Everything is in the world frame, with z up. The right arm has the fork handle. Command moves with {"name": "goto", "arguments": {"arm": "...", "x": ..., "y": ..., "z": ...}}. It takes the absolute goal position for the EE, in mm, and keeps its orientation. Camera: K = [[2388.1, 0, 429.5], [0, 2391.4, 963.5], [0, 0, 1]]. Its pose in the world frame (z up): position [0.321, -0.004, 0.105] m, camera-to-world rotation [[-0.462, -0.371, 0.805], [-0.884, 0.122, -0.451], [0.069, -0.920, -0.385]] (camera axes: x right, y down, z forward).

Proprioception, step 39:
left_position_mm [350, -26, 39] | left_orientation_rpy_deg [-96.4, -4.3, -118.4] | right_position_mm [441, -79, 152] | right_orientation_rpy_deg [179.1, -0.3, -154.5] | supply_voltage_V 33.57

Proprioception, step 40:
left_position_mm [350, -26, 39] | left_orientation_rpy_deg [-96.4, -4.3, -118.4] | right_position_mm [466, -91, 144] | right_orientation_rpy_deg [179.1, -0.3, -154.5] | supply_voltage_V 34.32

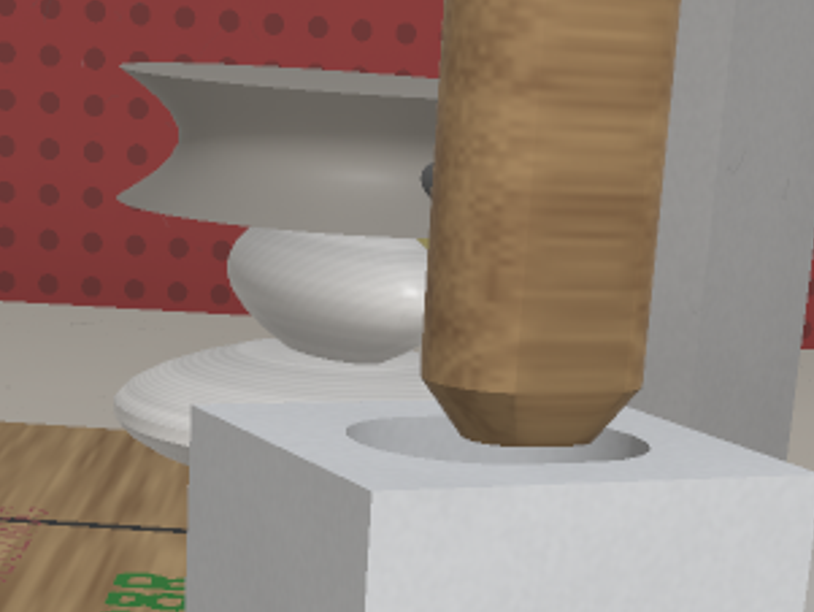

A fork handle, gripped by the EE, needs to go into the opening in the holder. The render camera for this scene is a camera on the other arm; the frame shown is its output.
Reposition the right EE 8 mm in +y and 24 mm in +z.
{"name": "goto", "arguments": {"arm": "right", "x": 466, "y": -83, "z": 168}}
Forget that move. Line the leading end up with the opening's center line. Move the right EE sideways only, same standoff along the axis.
{"name": "goto", "arguments": {"arm": "right", "x": 467, "y": -89, "z": 144}}
